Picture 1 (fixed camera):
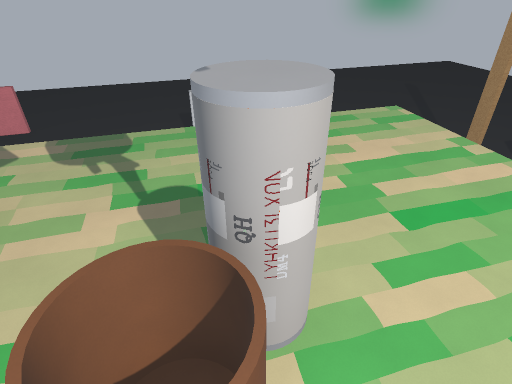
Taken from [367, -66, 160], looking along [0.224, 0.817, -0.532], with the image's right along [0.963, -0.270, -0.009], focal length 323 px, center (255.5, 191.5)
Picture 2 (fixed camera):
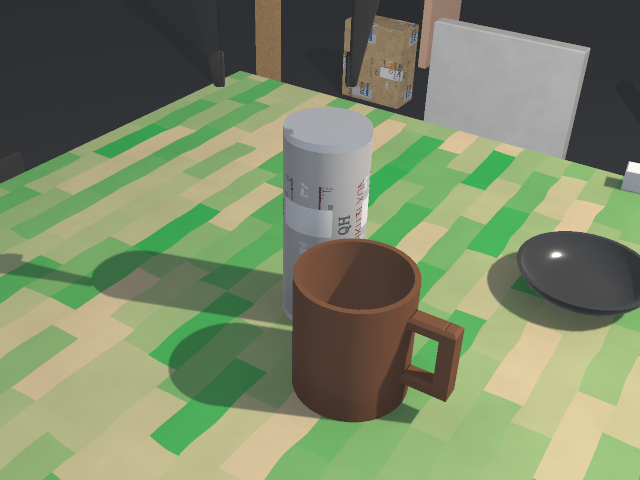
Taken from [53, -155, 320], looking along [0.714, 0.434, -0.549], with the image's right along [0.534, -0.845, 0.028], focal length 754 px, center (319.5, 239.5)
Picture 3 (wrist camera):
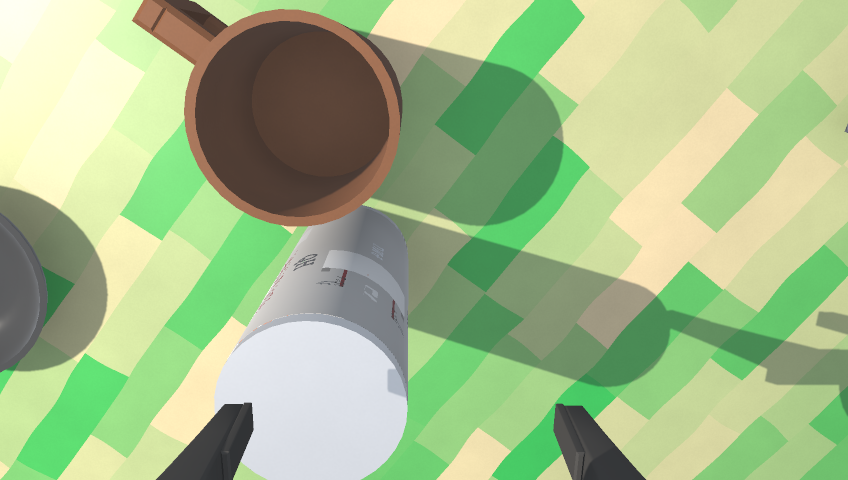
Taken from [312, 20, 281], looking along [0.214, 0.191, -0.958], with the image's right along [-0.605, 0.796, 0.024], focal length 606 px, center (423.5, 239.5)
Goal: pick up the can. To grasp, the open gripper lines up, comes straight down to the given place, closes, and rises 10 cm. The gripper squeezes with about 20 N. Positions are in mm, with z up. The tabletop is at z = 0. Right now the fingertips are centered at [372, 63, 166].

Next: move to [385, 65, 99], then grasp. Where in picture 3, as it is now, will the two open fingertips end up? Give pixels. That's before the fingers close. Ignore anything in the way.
[286, 331] and [485, 333]

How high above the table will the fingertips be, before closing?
99 mm

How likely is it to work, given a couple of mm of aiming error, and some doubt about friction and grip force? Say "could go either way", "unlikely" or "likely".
unlikely

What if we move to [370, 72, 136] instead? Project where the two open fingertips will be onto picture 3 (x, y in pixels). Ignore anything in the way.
[311, 363] and [555, 364]

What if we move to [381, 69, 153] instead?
[267, 424] and [535, 425]

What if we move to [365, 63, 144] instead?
[291, 344] and [551, 346]

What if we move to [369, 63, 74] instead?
[320, 266] and [500, 267]

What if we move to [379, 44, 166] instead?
[158, 393] and [465, 394]

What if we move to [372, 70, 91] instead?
[325, 299] and [518, 301]

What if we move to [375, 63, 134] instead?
[275, 355] and [517, 356]
